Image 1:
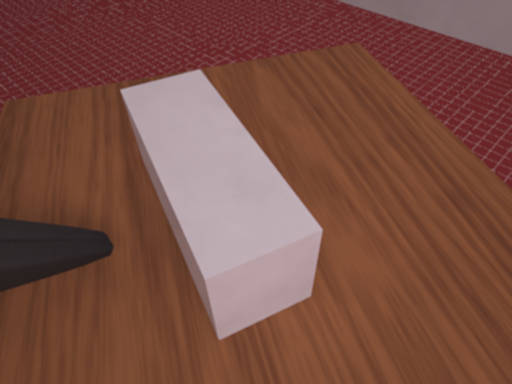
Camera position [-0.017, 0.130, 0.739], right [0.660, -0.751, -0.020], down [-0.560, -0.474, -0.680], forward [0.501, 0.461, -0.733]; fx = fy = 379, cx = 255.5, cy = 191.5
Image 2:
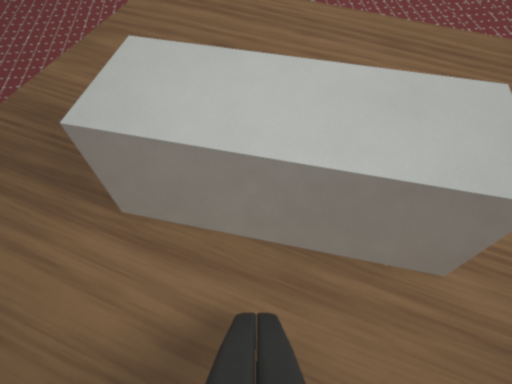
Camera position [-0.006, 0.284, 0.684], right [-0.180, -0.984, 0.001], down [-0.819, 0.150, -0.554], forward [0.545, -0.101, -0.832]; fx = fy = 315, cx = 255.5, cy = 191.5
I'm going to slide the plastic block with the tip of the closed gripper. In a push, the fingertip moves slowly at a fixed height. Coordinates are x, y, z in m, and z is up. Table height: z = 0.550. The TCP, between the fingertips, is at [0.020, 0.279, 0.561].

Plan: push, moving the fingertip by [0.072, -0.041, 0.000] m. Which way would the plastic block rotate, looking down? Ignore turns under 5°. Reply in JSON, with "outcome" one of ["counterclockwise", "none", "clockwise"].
{"outcome": "counterclockwise"}

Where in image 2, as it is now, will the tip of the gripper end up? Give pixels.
[311, 156]

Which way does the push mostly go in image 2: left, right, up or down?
up
